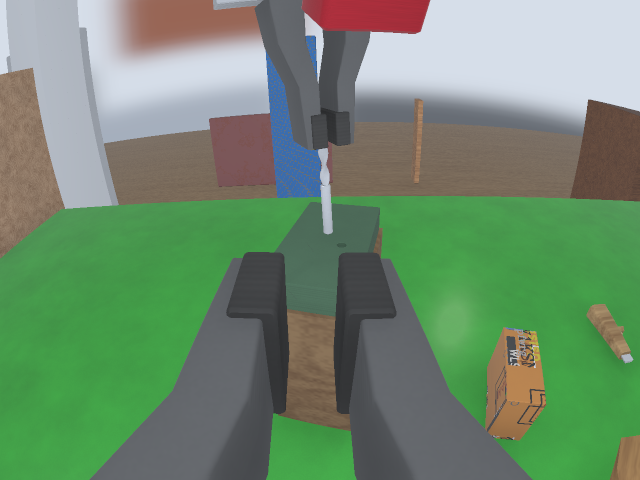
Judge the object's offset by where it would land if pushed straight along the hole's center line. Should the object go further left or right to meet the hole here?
right
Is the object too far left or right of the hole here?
left
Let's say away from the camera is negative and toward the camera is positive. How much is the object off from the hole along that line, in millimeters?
+2 mm
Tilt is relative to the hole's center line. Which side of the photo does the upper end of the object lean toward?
The left.
